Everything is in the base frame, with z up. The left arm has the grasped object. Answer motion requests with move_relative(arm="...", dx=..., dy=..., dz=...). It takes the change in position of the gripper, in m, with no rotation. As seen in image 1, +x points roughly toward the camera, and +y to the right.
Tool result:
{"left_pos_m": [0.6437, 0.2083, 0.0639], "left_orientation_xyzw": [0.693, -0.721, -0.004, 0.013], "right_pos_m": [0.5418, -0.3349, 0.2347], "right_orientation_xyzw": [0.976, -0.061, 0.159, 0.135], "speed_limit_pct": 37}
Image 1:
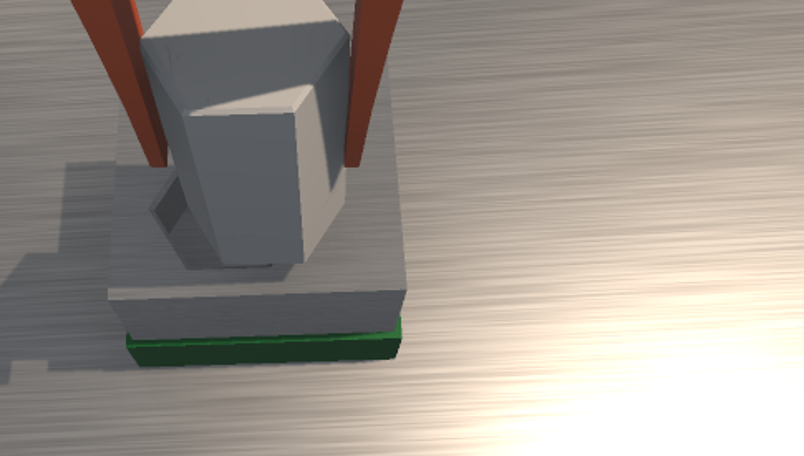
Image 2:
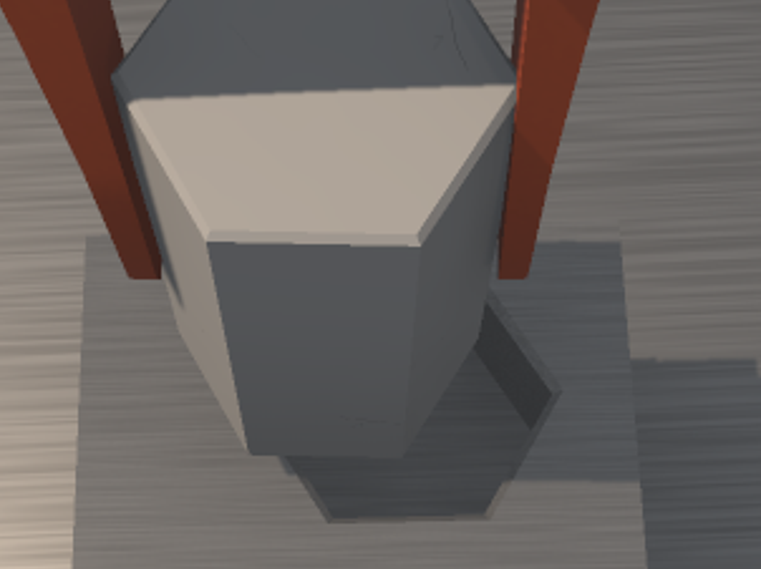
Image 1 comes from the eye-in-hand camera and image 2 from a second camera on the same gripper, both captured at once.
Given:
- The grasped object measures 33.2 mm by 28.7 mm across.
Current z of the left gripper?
0.0639
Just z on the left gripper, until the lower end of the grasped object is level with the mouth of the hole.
move_relative(arm="left", dx=0.0000, dy=0.0000, dz=-0.0059)
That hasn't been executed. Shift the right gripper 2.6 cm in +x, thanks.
move_relative(arm="right", dx=0.0260, dy=0.0000, dz=0.0000)
